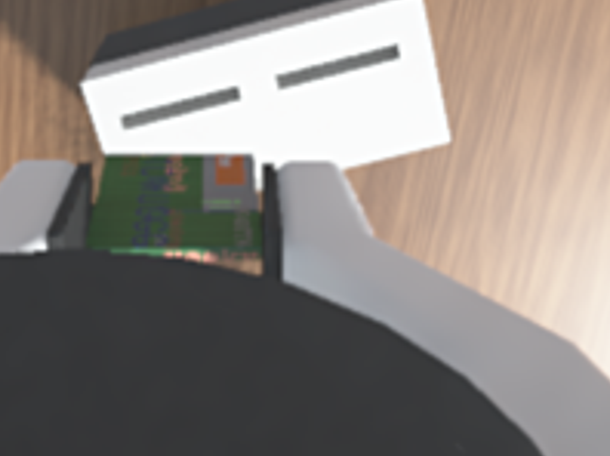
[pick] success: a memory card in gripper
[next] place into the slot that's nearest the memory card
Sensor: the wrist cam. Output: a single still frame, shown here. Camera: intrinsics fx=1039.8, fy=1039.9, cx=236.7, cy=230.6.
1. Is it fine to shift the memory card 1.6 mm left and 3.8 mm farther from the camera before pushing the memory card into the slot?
No. Tilt the memory card's rear end 2 degrees left and 6 degrees closer to the camera, pivoting on its leading end. Twist it 15 degrees counterclockwise, as seen from its rear end. Then make that move, and slide it straight in.
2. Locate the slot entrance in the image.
(180, 108)
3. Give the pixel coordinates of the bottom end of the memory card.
(180, 158)
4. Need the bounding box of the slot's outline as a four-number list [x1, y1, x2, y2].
[118, 84, 242, 131]
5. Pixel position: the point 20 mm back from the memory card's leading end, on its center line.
(176, 214)
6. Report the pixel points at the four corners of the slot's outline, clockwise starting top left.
(118, 116), (238, 84), (242, 100), (123, 131)
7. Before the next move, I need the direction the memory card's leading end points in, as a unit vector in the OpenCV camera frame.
[-0.02, -0.47, 0.88]
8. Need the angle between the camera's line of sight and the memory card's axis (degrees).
24
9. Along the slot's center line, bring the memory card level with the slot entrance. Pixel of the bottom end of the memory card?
(191, 91)
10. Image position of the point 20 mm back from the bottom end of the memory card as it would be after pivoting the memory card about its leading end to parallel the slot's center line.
(173, 200)
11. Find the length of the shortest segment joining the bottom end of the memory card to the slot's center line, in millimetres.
4.1
